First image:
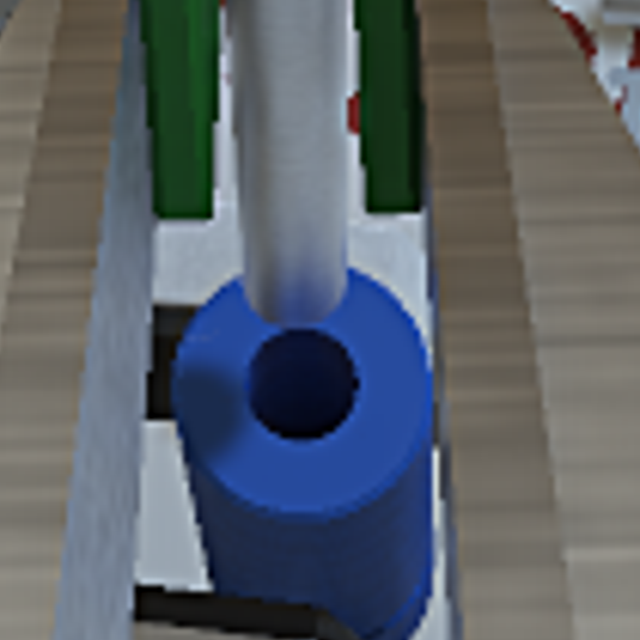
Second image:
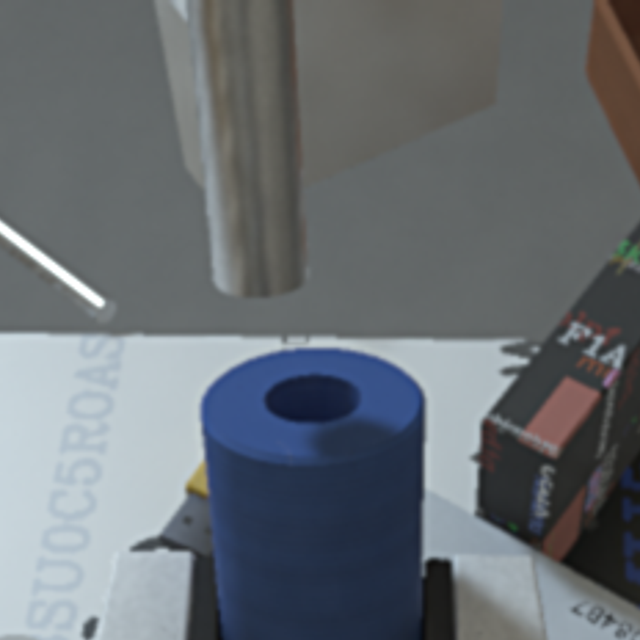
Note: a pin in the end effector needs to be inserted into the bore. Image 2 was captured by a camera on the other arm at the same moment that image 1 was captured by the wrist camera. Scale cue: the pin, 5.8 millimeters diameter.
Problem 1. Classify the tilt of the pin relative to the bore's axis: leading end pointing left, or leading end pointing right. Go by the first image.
Left
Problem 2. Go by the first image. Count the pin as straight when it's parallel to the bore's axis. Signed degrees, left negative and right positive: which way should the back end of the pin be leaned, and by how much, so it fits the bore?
-1.7°
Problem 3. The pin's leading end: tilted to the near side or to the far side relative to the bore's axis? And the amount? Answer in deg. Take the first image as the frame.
Near side, 0.5°
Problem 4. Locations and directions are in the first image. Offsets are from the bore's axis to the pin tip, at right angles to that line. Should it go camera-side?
Yes.
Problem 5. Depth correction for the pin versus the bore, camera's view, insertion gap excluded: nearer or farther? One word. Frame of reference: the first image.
nearer
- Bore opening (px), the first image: [301, 383]
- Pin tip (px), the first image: [294, 277]
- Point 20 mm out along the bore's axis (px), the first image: [287, 253]
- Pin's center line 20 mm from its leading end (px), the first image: [290, 126]
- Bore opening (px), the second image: [312, 398]
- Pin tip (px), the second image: [261, 277]
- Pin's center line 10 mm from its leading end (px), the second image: [248, 108]
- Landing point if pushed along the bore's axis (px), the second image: [269, 404]
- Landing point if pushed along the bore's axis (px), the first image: [300, 333]
